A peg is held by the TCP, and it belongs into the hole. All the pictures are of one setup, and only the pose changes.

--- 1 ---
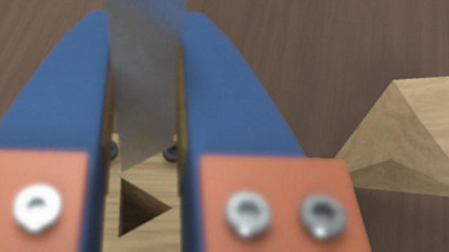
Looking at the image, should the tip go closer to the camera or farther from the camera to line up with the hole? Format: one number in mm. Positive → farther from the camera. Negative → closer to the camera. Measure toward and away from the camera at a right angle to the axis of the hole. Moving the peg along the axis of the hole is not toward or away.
-5.3
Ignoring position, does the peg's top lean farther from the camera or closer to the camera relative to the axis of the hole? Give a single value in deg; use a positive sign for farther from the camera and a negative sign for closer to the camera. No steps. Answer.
3
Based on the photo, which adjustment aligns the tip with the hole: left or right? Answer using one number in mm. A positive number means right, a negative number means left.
-0.6
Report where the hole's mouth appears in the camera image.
x=137, y=207

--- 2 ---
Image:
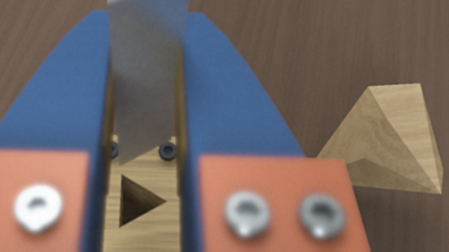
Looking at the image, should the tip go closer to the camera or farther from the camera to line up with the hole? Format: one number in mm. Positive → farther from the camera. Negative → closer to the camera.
0.3
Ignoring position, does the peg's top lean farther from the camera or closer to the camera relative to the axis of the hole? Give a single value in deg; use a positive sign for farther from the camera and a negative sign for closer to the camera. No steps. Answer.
0
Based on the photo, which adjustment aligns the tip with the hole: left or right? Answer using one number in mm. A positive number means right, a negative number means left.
-0.5
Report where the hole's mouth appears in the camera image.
x=135, y=200

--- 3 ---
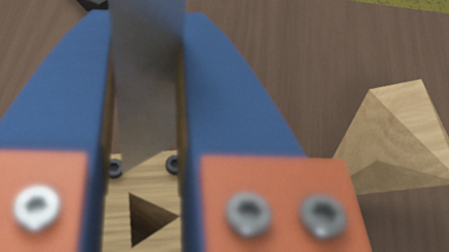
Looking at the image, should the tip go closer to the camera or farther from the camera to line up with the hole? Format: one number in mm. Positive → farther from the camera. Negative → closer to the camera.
0.0
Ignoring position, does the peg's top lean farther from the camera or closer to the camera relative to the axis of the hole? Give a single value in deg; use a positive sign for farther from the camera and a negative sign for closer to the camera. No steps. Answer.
-5
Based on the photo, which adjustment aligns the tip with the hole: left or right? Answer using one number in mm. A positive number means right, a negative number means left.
1.8
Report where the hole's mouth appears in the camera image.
x=146, y=218
